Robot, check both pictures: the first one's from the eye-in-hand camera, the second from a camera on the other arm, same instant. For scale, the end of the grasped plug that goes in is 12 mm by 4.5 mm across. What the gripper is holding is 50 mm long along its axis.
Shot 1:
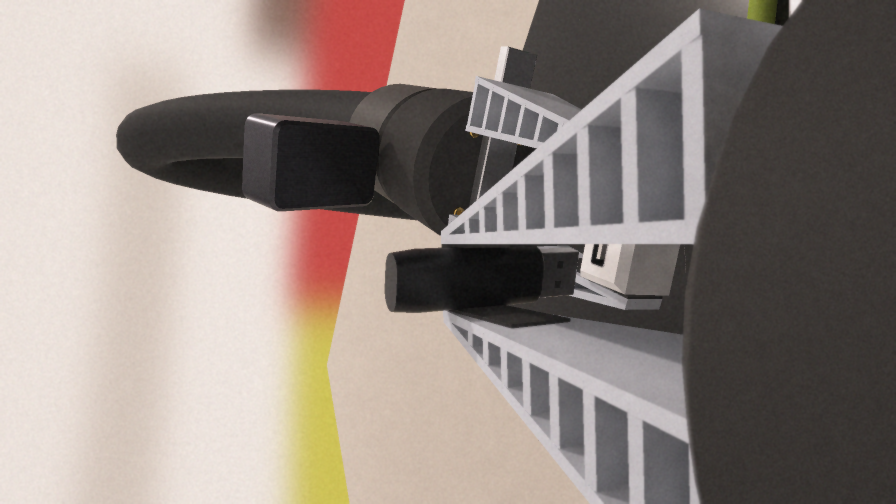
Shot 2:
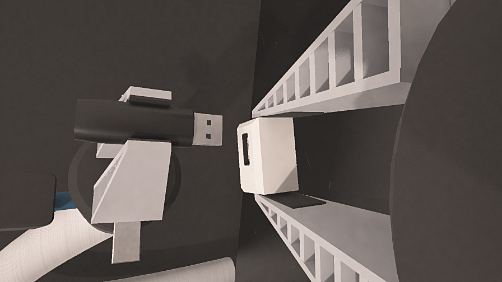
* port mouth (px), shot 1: (601, 242)
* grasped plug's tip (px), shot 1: (571, 271)
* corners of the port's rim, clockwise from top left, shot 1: (599, 217), (612, 220), (603, 267), (590, 262)
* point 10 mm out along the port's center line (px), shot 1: (571, 240)
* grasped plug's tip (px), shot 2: (220, 131)
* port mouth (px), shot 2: (245, 149)
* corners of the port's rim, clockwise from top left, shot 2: (242, 134), (247, 133), (249, 164), (244, 165)
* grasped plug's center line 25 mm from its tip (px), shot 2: (155, 125)
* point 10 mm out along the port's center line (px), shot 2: (222, 150)
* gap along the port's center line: 9.7 mm
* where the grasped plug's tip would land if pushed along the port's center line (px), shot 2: (242, 130)
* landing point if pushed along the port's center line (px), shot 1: (600, 272)
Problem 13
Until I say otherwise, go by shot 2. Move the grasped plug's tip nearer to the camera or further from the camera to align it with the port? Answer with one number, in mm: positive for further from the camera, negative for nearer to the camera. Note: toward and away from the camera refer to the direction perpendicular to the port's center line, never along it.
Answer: -2.7
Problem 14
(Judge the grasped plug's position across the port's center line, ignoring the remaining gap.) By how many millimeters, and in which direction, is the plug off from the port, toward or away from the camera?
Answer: 2.7 mm away from the camera
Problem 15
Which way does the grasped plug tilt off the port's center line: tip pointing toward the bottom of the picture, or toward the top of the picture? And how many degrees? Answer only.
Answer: 5° down
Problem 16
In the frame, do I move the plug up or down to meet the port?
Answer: down
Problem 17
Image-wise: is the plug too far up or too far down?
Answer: Too far up
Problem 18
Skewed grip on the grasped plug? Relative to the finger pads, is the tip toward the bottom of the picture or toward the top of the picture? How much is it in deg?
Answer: 0°
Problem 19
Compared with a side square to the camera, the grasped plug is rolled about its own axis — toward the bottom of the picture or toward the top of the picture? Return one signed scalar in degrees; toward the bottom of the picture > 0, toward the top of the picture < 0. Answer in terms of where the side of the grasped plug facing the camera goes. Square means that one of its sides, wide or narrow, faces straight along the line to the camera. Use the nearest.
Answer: -7
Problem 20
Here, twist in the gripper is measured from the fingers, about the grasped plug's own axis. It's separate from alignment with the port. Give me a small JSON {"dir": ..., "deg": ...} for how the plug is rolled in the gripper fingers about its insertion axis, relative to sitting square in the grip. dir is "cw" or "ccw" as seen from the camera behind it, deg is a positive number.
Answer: {"dir": "cw", "deg": 14}
